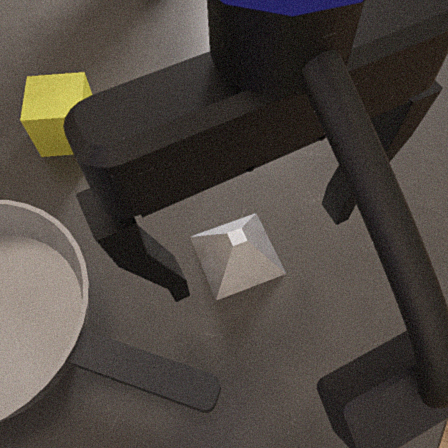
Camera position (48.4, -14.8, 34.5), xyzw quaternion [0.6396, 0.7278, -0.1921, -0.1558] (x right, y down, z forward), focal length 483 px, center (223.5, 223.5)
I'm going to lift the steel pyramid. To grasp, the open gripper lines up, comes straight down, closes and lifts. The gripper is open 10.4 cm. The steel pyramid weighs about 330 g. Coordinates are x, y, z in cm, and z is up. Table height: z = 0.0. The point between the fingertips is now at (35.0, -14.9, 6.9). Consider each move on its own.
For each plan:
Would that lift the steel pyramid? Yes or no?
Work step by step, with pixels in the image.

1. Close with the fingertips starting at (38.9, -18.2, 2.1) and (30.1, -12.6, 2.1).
Open fingertips: (202, 323) and (292, 221)
Their height above the table: 2.1 cm
Way in: clear.
The fingers overlap it by 0.6 cm from their tips.
They meet a corner or a slope.
That's too steep for friction to hold.
Answer: No

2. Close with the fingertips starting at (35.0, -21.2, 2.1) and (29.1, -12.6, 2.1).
Open fingertips: (171, 266) and (293, 209)
Their height above the table: 2.1 cm
Way in: clear.
The fingers overlap it by 1.0 cm from their tips.
They meet a corner or a slope.
That's too steep for friction to hold.
Answer: No
